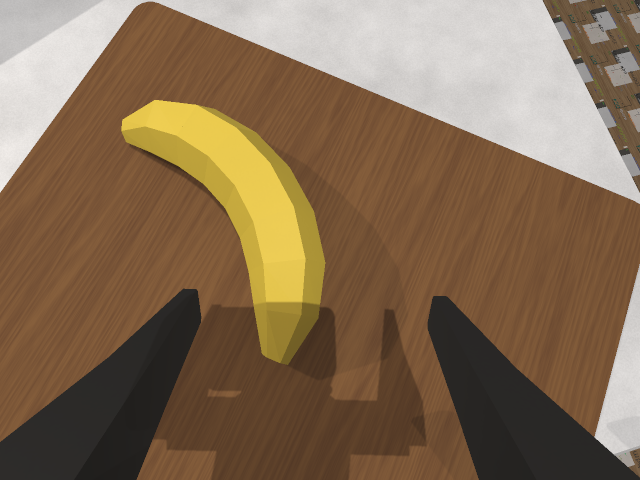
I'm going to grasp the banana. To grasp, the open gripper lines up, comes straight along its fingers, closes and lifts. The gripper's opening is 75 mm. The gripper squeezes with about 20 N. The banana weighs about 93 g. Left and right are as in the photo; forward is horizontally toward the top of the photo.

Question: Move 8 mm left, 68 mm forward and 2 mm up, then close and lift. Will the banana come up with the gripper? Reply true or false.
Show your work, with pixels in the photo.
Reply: Open fingertips: [190, 114] and [395, 121]
Their height above the table: 58 mm
Way in: clear.
Between the pads: nothing. They close 30 mm short of it.
Answer: false

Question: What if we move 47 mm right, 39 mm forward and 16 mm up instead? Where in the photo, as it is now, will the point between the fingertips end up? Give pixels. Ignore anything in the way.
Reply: [465, 177]

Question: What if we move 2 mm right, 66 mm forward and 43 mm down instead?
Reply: [318, 174]
